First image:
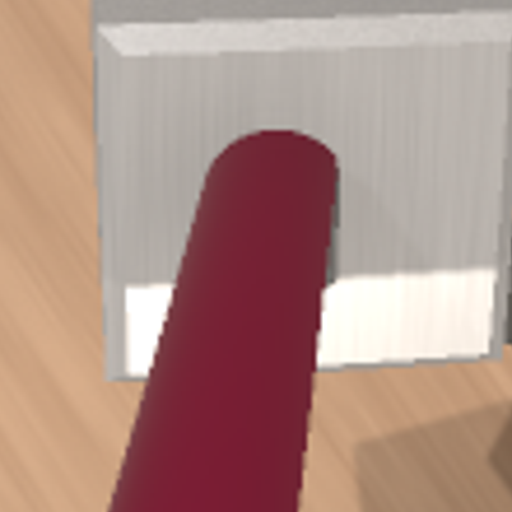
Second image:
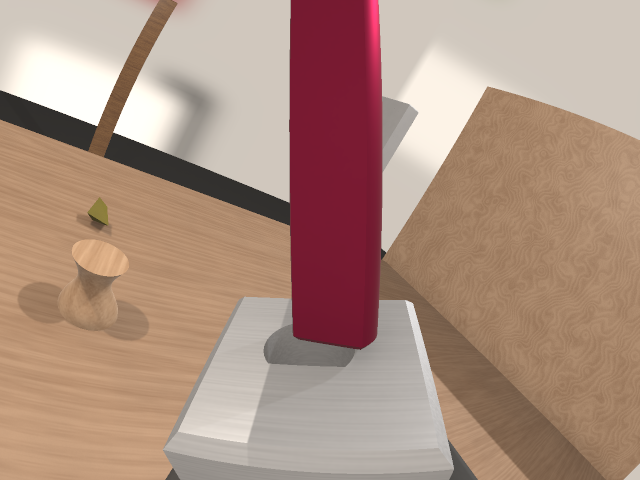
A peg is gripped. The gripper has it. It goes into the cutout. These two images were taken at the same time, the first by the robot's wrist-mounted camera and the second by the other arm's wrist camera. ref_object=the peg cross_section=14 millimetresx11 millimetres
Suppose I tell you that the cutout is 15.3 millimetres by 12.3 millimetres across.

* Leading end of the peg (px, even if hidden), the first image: (278, 194)
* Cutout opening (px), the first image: (290, 228)
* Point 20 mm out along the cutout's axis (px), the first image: (320, 334)
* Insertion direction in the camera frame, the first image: [-0.04, -0.26, 0.96]
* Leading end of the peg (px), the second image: (334, 336)
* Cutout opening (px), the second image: (309, 347)
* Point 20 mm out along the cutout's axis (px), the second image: (303, 234)
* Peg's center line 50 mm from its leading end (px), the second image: (334, 28)
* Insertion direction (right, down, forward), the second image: [0.02, 0.93, 0.37]
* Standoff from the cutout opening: 1 mm
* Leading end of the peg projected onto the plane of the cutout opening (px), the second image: (334, 343)
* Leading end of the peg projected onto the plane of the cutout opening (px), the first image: (277, 188)
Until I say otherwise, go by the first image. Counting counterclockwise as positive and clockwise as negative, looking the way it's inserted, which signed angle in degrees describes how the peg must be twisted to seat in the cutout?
16.5°
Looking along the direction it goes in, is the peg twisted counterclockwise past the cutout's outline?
No.
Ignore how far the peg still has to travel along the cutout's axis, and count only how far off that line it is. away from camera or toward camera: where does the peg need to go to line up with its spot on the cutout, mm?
away from camera, 4 mm
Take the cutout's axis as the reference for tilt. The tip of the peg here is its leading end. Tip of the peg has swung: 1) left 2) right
2
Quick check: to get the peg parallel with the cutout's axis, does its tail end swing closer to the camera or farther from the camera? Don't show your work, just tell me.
Farther
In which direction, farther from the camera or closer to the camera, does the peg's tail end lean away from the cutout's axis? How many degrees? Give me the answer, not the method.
Closer, 3.3 deg
